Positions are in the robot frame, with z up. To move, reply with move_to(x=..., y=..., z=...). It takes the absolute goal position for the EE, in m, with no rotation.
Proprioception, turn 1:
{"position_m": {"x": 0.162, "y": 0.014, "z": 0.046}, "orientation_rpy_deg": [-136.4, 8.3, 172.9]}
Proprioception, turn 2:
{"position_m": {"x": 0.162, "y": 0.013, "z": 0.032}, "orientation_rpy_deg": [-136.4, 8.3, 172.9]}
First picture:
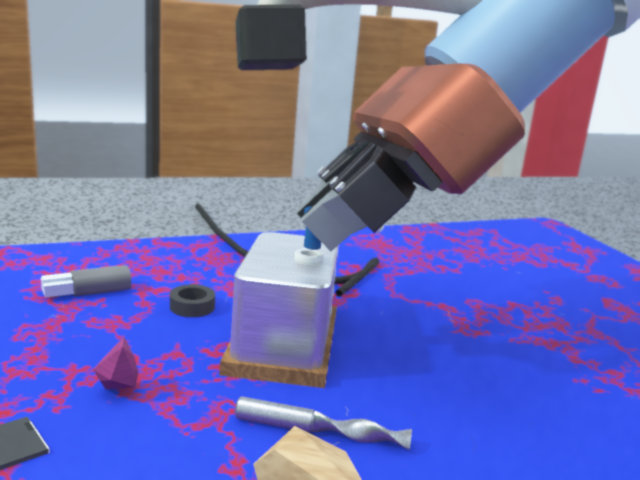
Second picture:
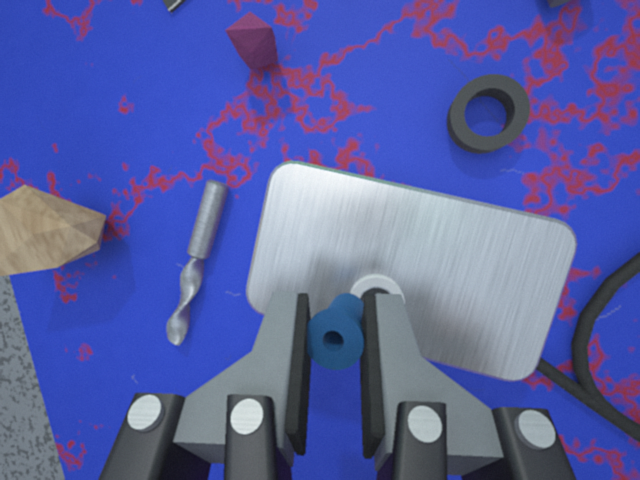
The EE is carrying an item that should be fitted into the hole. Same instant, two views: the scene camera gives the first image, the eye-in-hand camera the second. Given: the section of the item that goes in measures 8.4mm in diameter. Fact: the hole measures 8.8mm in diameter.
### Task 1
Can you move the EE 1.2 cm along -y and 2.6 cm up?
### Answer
move_to(x=0.162, y=0.001, z=0.058)
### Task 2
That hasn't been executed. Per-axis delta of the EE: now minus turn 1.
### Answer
{"x": 0.000, "y": -0.001, "z": -0.014}
